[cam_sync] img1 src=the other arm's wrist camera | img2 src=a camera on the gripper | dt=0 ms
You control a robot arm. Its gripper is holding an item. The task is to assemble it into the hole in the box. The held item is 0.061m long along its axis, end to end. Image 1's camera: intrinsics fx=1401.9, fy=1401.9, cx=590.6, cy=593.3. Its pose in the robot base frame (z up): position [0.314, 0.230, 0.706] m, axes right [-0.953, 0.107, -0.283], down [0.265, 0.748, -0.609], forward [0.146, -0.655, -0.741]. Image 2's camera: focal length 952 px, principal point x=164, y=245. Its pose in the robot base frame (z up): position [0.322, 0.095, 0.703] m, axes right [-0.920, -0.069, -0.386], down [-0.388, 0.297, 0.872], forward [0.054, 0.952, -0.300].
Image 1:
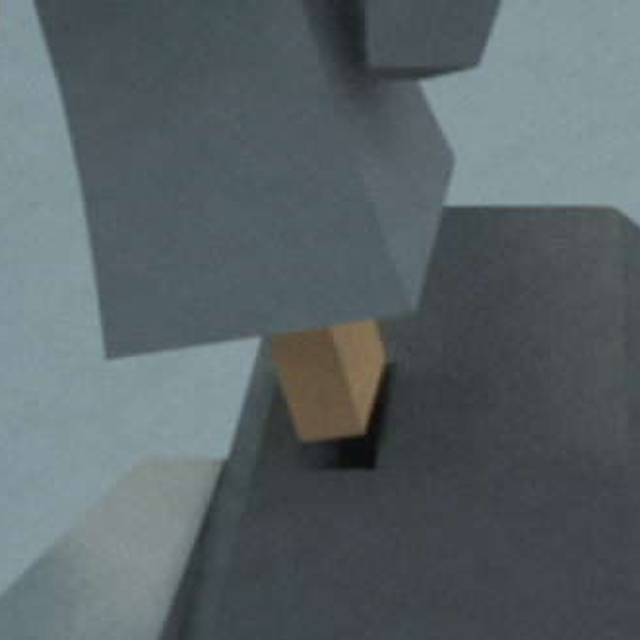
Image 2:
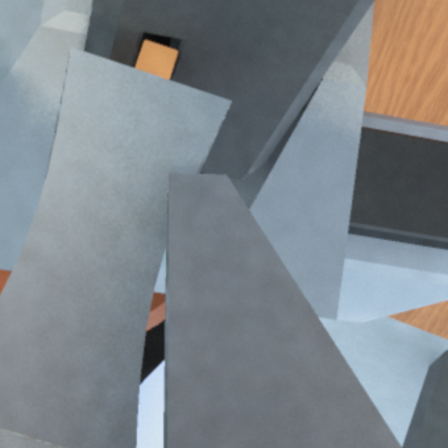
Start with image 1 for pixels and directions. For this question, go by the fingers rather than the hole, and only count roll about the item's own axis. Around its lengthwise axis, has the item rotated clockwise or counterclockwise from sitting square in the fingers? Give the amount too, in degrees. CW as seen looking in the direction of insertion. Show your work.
Across its tip, its midline runs from x=315, y=405 to x=375, y=396
Square in the fingers, that would run from x=314, y=408 to x=375, y=393
So it's rolled about 12° clockwise
Final answer: 12° clockwise
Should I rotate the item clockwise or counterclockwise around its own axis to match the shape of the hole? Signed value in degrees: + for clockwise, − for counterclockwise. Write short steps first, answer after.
Across its tip, its midline runs from x=315, y=405 to x=375, y=396
Matched to the hole, that would run from x=315, y=405 to x=375, y=396
So it's rolled about 0°
Final answer: 0
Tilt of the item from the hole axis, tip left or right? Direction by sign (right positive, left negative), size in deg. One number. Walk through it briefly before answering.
Tip at x=345, y=400
10 mm back along its center line: x=286, y=212
If it were straight, that would be at x=317, y=225
The difference has a component of 29.0 px left
At about 22.05 px/mm, that's 29.0 / 22.05 = 1.3 mm
Its rear end leans asin(1.3 / 10) = 7° that way, so its tip points right
Final answer: 7
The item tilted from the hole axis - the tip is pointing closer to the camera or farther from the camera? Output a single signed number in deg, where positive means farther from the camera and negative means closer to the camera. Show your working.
If it were straight, the item would be seen about 53° from end-on
It's seen about 64° from end-on
Its rear end leans 64 - 53 = 11° farther from the camera, so its tip points closer to the camera
Final answer: -11
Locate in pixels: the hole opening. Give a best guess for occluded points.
x=348, y=413
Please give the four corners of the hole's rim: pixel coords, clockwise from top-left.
x=324, y=366, x=390, y=366, x=374, y=465, x=303, y=465
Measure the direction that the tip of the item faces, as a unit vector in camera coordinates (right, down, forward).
[0.17, 0.79, 0.59]
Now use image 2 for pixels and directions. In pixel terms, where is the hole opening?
x=155, y=61
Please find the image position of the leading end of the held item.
x=153, y=71
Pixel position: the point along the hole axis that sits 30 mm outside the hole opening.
x=117, y=378
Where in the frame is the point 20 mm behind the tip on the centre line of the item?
x=94, y=250
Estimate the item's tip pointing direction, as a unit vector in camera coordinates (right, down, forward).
[0.23, -0.83, 0.51]
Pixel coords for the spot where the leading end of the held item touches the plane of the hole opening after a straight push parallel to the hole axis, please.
x=154, y=62
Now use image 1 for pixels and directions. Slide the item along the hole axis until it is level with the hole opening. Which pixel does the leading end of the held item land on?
x=347, y=415
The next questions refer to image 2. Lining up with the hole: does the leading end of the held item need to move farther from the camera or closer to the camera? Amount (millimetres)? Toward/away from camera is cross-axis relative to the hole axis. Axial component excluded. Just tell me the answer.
0.2 mm closer
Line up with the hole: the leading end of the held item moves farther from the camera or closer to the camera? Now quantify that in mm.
0.2 mm closer
